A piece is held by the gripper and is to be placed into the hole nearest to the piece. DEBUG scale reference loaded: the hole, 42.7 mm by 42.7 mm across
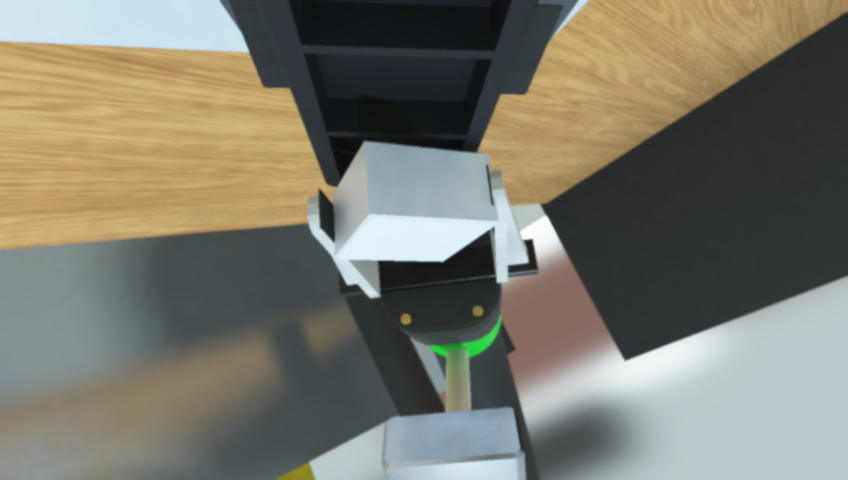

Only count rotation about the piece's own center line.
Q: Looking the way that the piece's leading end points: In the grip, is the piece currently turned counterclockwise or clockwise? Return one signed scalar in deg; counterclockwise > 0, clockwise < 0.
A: -30

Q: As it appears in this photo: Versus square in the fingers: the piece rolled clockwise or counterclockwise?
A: clockwise
